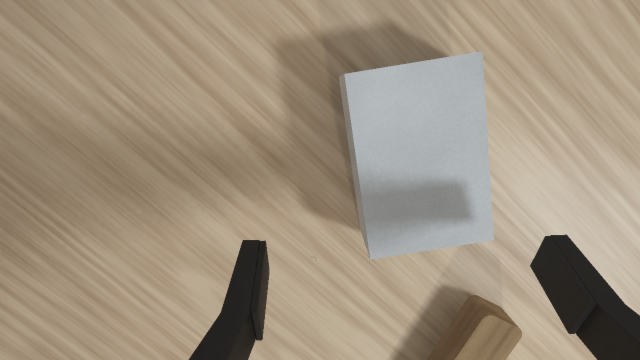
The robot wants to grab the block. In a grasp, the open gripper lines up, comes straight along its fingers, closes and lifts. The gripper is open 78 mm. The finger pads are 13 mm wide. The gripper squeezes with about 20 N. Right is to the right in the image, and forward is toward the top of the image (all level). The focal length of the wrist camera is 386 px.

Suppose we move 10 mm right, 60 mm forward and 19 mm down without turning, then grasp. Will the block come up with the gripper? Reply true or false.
false
